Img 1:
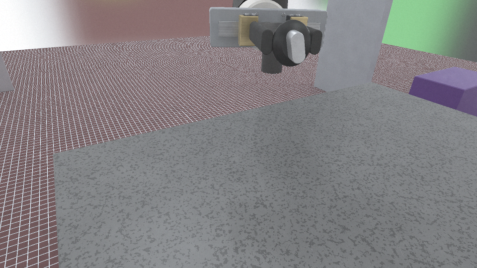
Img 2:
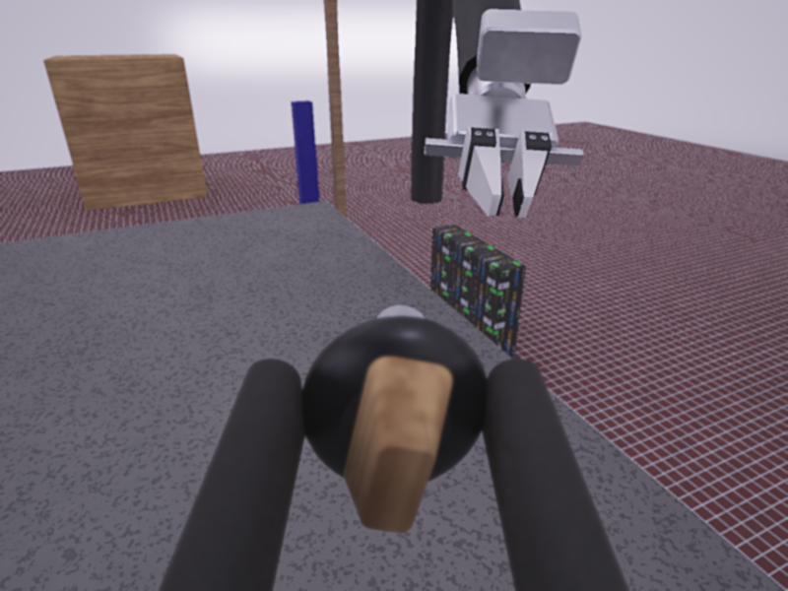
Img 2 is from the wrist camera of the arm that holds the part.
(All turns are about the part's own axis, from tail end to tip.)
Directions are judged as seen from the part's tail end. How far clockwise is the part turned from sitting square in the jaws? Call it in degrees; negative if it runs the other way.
12

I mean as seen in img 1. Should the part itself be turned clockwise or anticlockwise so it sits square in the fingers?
Clockwise

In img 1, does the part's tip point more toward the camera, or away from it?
Toward

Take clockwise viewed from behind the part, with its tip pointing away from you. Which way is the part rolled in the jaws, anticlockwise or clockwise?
Clockwise

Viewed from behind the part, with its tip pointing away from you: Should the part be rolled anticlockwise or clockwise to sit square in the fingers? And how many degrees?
12 degrees anticlockwise
